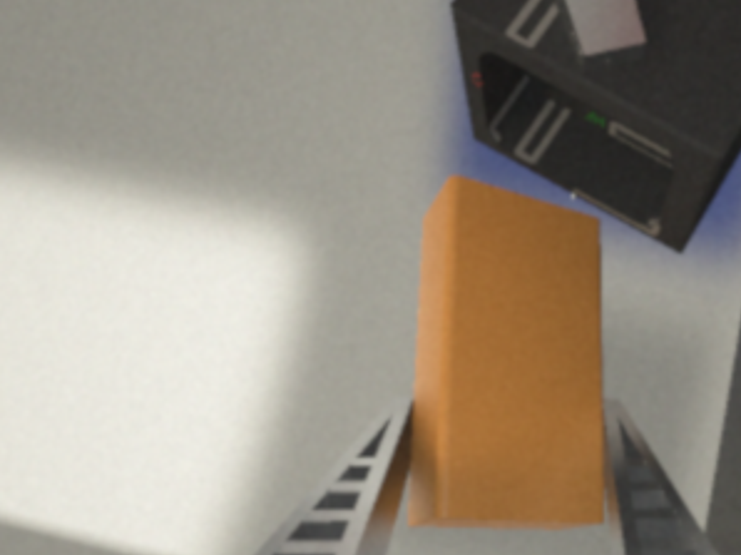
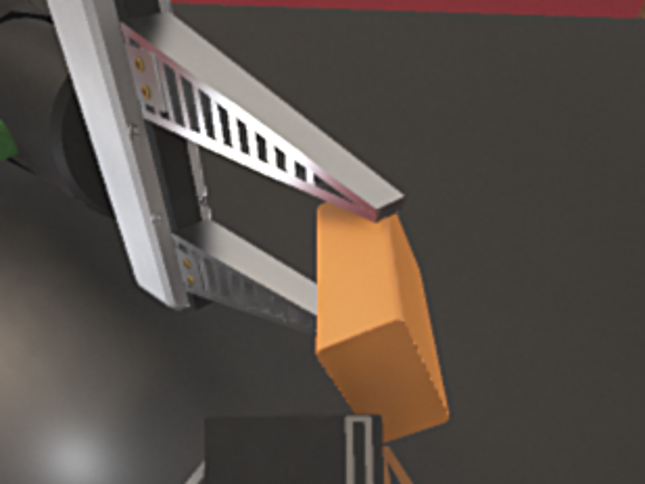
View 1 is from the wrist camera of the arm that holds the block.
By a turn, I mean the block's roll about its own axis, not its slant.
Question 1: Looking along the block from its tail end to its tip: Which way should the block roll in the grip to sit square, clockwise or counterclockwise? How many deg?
26 degrees counterclockwise
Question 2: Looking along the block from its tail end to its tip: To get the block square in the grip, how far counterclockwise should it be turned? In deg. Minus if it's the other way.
26
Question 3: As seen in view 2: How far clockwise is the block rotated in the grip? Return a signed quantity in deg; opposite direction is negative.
-26
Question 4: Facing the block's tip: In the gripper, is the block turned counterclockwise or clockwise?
Counterclockwise
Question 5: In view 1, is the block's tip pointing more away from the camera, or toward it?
Away
